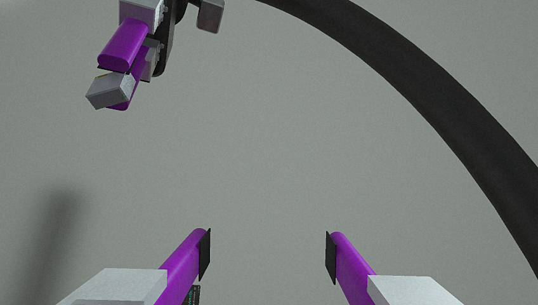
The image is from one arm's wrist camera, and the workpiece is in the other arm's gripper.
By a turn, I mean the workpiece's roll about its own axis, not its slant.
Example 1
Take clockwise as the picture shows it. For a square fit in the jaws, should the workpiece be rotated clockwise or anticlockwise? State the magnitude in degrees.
31° clockwise

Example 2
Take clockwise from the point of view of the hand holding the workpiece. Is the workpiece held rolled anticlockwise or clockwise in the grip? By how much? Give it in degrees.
31° clockwise

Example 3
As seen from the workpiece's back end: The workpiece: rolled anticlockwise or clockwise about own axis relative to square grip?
Clockwise
